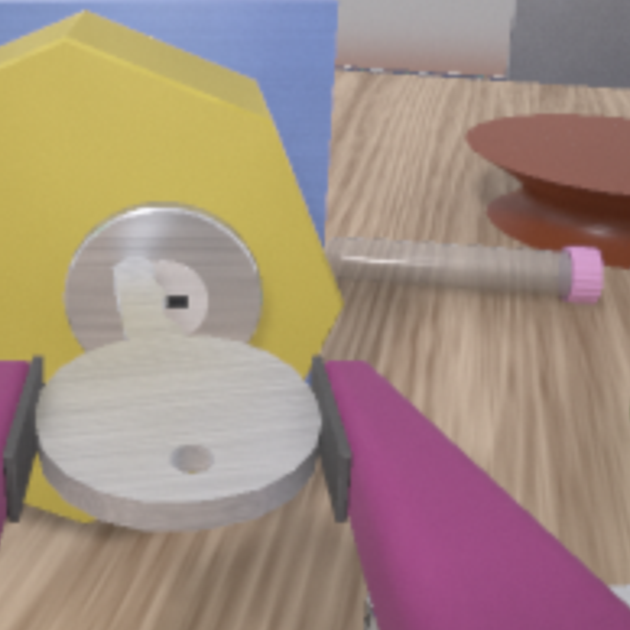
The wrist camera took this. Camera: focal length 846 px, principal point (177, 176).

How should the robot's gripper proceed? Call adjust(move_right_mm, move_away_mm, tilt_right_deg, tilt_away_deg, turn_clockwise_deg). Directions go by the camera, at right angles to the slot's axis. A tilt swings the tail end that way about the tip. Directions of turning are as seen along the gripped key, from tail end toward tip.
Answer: adjust(4.3, 5.8, -9, 0, 0)
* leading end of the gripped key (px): (135, 262)
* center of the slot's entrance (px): (163, 301)
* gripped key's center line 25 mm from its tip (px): (160, 356)
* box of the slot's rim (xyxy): [138, 294, 188, 308]
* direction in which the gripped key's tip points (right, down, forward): [-0.16, -0.32, 0.93]
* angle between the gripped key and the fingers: 9°
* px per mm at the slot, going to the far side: 6.4
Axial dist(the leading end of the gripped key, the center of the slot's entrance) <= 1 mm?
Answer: yes
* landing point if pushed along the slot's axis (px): (135, 262)
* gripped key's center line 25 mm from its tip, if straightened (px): (124, 357)
